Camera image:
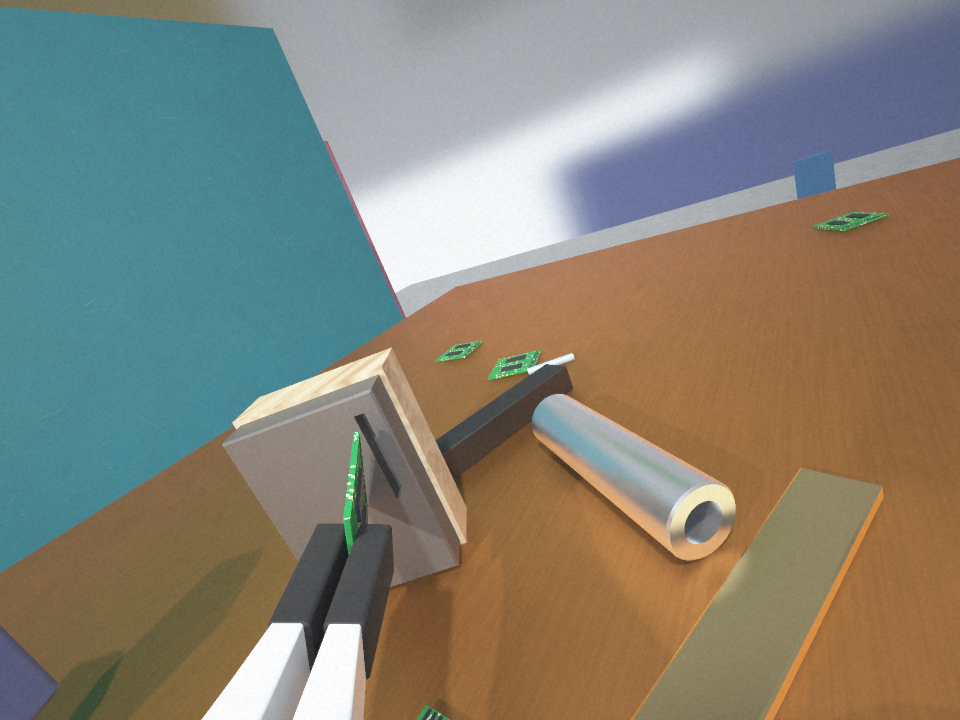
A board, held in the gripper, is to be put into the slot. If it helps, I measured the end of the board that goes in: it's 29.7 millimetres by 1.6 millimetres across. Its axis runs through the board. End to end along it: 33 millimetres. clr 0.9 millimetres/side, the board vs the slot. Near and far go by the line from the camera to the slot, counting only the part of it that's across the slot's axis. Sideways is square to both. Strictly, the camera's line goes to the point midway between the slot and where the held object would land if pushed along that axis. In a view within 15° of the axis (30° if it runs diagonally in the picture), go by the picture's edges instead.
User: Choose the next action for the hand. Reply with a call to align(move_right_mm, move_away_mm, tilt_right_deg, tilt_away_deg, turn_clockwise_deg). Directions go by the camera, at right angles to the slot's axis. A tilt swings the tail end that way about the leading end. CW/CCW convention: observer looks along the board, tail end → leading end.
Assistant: align(4.3, -4.5, -11, -5, -22)

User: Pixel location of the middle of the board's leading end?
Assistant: (361, 471)

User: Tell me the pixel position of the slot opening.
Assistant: (381, 457)

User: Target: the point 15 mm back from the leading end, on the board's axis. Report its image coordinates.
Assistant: (357, 507)

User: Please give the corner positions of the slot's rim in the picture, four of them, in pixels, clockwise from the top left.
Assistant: (353, 416), (364, 413), (406, 495), (397, 498)

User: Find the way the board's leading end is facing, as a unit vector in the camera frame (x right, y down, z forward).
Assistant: [-0.17, -0.46, 0.87]

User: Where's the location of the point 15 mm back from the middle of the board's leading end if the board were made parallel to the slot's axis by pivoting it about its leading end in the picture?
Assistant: (349, 502)

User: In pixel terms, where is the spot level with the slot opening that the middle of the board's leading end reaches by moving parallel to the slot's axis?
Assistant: (363, 465)

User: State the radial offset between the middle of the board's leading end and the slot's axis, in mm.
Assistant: 6
